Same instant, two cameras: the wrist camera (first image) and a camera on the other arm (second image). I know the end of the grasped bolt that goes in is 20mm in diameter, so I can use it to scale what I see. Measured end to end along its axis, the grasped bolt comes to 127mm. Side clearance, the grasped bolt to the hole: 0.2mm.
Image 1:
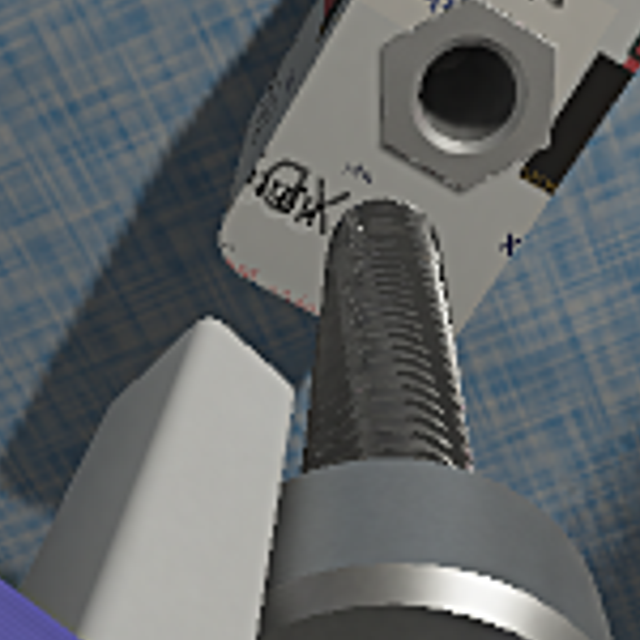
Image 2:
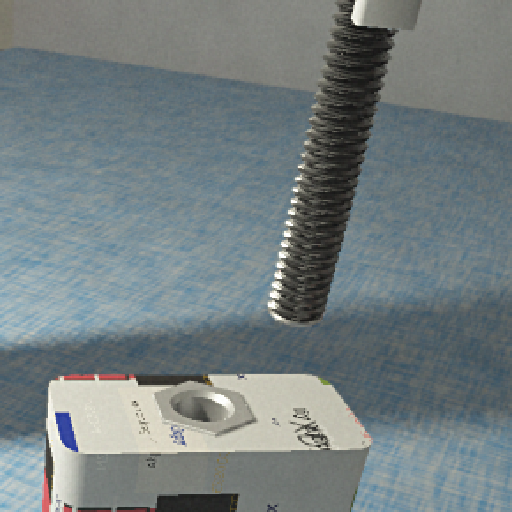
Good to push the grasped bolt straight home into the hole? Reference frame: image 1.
Not yet. Move the grasped bolt 24 mm right and 12 mm towards the camera. Then slide it straight in.
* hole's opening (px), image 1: (469,96)
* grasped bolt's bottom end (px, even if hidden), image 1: (384,248)
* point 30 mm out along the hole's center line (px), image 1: (487,132)
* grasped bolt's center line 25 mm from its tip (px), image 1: (384,299)
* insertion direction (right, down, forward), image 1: [-0.05, -0.39, 0.92]
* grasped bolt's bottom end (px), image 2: (294,314)
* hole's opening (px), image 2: (202,405)
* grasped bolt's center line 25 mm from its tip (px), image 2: (310,247)
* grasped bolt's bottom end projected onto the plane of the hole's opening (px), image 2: (272,414)
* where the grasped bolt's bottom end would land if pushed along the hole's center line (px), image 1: (375,183)
